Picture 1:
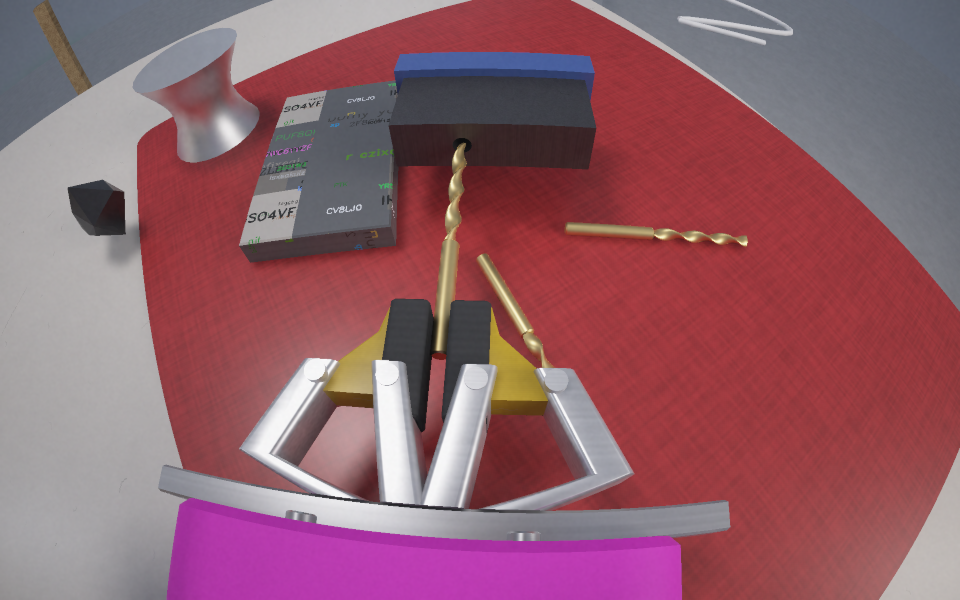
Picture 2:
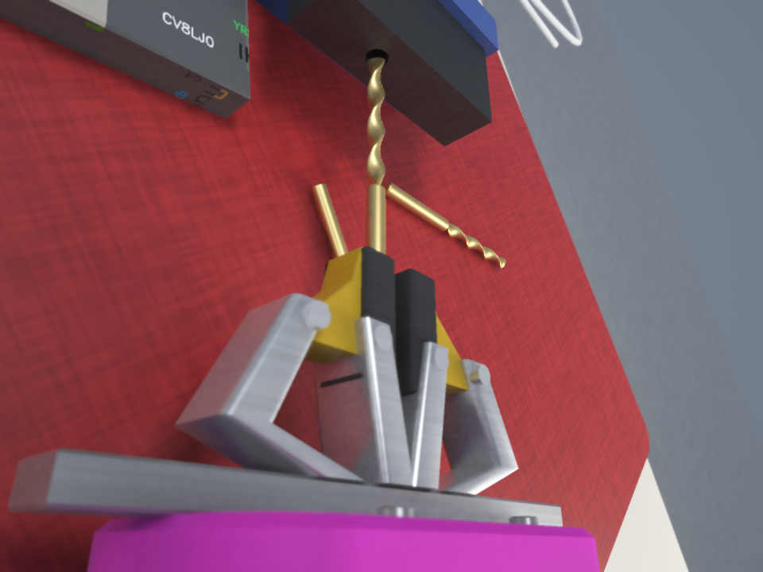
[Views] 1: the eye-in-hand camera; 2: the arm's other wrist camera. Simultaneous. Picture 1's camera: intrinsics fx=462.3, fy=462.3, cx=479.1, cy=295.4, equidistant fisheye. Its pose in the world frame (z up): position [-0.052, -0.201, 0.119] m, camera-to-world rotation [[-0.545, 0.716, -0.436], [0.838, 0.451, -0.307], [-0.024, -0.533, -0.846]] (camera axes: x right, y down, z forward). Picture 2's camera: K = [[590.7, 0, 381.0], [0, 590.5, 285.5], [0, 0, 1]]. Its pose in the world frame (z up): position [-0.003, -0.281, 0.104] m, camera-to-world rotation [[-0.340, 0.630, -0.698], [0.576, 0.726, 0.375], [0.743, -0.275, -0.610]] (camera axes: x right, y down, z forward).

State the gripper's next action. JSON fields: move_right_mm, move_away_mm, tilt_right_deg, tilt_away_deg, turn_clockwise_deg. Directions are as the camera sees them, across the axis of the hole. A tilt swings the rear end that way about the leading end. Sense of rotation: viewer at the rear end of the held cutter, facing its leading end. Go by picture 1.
{"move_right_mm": 0.2, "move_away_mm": 0.0, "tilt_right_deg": 0, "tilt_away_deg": 0, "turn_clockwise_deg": 0}

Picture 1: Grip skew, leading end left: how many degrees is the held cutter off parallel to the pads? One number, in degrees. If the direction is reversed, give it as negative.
0
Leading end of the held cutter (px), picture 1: [461, 147]
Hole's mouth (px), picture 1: [462, 145]
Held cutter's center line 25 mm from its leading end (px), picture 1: [454, 207]
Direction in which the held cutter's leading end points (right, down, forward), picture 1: [0.04, -0.85, 0.53]
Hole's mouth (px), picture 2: [376, 58]
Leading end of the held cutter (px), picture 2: [376, 60]
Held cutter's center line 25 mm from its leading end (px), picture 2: [375, 142]
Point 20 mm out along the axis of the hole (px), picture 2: [376, 122]
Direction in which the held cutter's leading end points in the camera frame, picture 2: [0.00, -0.91, 0.41]
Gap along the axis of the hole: 1 mm
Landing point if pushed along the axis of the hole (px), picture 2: [376, 57]
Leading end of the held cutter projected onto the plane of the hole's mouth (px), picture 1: [461, 145]

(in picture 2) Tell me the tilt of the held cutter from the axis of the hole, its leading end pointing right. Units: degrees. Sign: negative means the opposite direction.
0

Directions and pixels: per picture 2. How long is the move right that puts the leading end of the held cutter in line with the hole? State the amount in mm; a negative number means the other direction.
0
